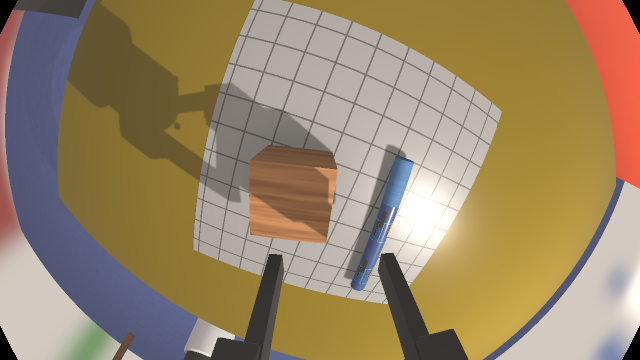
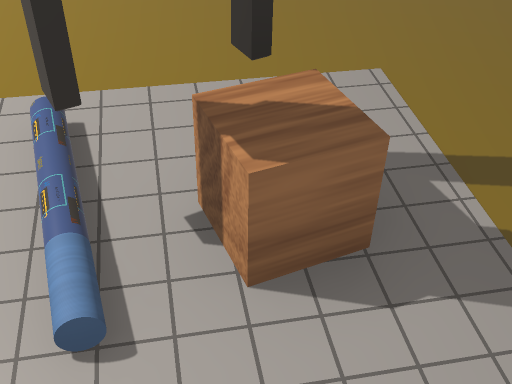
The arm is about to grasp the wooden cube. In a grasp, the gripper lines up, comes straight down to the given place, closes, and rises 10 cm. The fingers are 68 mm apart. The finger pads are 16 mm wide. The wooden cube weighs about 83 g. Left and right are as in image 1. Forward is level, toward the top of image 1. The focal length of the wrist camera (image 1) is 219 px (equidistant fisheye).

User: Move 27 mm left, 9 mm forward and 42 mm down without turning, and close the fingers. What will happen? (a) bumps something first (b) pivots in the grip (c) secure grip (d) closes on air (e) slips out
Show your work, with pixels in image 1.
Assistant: Open fingertips: [258, 221] and [338, 222]
Their height above the table: 12 mm
Way in: clear.
The fingers overlap it by 40 mm from their tips.
They meet a corner or a slope.
That's too steep for friction to hold.
Answer: e

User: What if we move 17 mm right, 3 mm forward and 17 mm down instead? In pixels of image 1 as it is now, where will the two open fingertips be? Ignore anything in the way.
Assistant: [308, 245] and [395, 243]
